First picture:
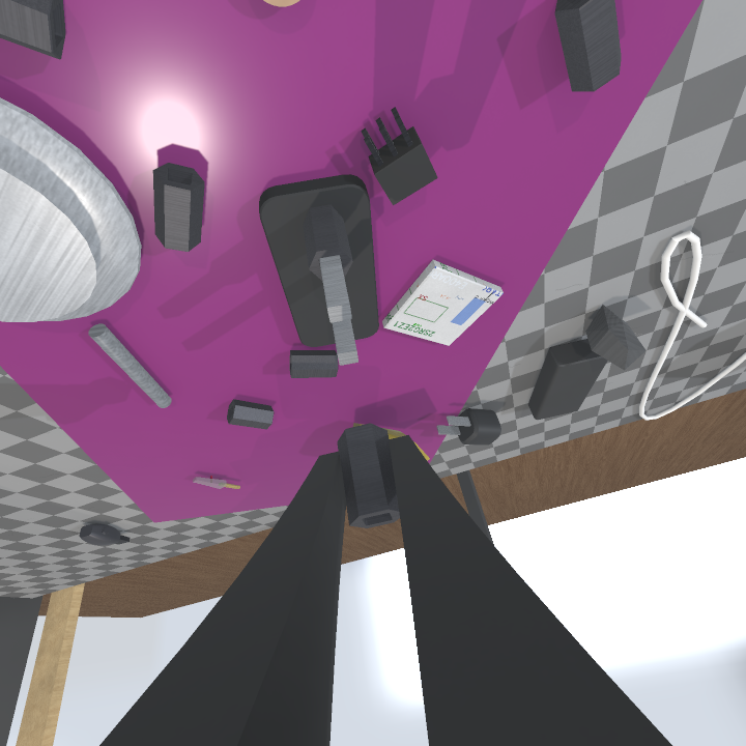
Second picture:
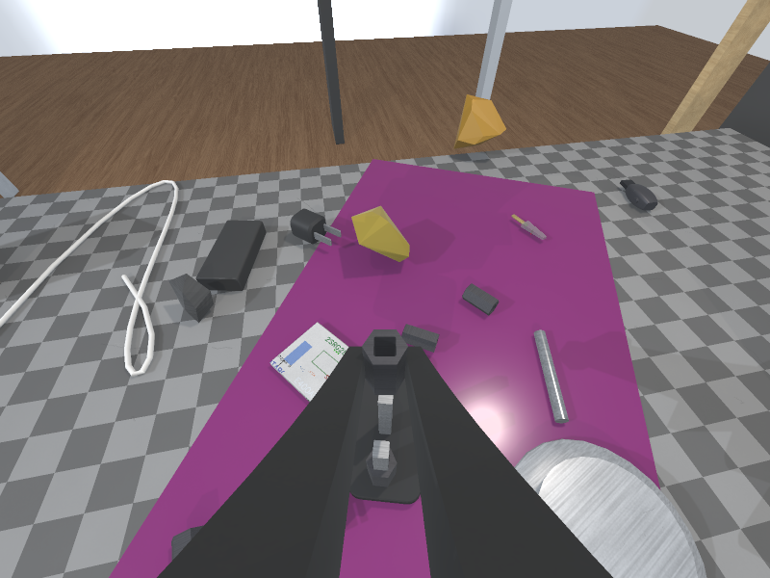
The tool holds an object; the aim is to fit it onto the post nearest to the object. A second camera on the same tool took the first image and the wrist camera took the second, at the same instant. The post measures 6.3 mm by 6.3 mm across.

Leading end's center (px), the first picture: (361,435)
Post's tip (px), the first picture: (348,358)
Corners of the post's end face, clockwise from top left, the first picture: (337,354), (357,350), (358,362), (339,365)
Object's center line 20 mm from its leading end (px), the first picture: (375,509)
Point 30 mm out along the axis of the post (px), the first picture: (363,442)
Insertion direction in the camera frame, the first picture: [-0.17, -0.81, 0.57]
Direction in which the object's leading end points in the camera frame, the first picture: [-0.17, -0.80, 0.57]
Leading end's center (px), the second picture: (384,378)
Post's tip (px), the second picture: (385,396)
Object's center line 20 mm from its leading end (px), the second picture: (384,350)
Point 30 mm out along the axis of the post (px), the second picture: (386,364)
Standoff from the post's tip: 30.6 mm
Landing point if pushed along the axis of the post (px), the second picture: (384,410)
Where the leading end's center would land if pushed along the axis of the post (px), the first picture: (345,347)

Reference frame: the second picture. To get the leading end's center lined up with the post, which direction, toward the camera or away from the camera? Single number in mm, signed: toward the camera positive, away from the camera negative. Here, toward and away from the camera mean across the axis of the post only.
-5.9

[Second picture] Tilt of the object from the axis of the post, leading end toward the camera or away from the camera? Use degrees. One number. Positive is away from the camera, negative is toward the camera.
+0.1

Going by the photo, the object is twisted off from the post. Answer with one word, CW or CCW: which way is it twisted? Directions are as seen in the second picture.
CCW

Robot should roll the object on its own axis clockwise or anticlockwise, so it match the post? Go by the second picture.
clockwise
